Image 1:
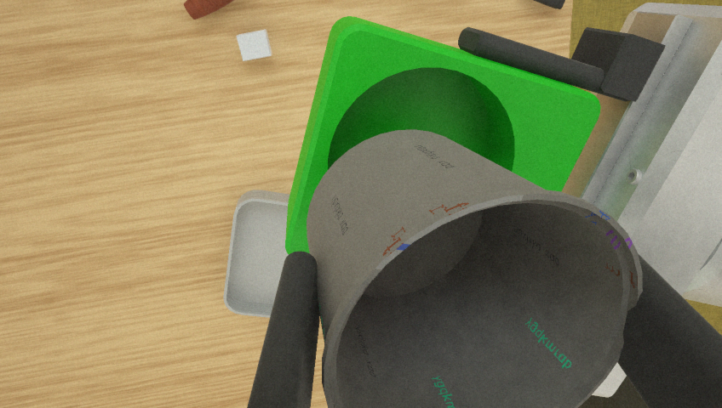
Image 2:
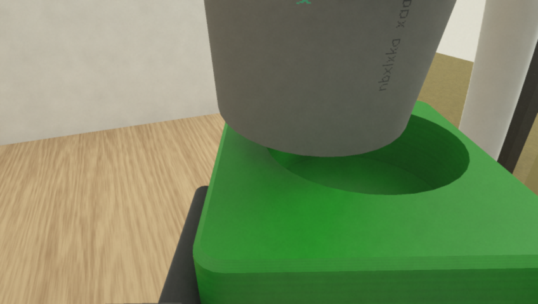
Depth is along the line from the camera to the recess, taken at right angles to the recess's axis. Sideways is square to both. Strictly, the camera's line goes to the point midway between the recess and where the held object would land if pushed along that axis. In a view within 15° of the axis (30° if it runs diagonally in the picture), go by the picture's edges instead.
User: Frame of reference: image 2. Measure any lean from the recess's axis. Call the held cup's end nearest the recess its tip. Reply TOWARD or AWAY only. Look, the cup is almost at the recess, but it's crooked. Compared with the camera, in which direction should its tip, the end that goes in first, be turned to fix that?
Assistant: TOWARD

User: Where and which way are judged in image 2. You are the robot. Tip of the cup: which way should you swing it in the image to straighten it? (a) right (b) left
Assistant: a

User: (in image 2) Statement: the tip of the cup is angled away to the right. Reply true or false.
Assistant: false

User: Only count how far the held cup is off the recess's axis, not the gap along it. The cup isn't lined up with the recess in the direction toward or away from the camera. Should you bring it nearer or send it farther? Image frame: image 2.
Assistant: Nearer

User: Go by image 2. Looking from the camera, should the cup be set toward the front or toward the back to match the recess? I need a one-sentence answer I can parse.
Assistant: It should be set toward the front.

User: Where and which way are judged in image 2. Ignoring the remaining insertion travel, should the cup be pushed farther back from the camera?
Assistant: No.

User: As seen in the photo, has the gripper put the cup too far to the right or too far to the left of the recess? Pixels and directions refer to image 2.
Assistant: It has put it too far to the left.
